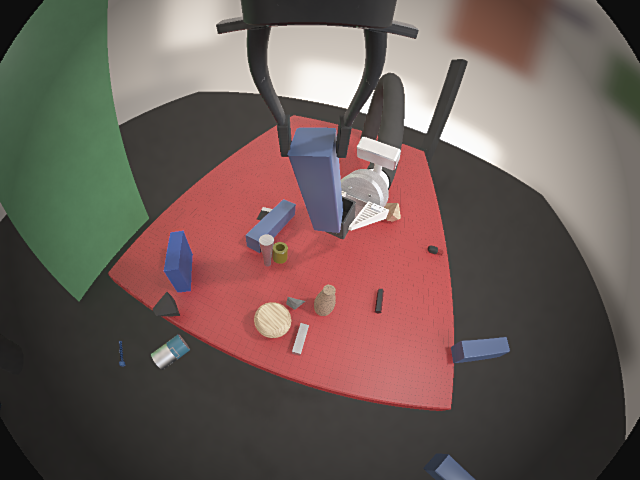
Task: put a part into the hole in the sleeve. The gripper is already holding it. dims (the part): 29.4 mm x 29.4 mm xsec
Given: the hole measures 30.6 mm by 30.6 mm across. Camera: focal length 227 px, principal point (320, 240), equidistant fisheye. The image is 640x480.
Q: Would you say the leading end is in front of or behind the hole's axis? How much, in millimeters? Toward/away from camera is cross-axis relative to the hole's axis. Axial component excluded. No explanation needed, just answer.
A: 18.1 mm in front
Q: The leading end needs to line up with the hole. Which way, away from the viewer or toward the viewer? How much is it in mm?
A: 18.1 mm away
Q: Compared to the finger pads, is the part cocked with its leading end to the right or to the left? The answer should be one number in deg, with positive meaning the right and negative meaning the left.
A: 9.2
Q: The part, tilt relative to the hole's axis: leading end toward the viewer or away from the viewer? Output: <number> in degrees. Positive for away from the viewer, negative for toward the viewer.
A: 1.1
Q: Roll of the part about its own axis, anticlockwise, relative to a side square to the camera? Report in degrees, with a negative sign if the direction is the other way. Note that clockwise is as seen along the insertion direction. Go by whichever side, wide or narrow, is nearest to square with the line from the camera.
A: -18.4
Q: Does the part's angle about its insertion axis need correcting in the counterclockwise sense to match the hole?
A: No.
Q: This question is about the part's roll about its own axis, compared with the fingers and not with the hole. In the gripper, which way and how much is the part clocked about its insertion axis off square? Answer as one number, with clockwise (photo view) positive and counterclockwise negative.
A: 9.7°
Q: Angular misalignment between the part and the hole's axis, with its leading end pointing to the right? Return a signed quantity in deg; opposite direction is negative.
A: 1.4
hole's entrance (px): (336, 207)
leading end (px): (328, 219)
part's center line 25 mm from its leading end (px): (326, 208)
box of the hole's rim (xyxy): [318, 193, 353, 222]
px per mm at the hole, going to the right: 0.9
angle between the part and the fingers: 9.2 deg
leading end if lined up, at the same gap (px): (336, 205)
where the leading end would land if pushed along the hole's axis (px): (328, 221)
